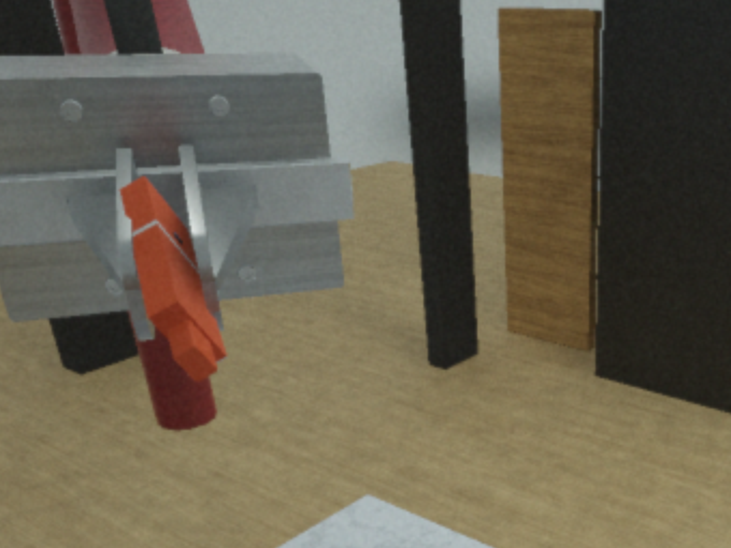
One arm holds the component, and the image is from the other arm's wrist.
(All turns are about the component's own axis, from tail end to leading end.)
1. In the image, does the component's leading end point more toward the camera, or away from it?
toward

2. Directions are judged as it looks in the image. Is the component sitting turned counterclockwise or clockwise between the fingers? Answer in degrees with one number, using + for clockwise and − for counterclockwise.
-25.3
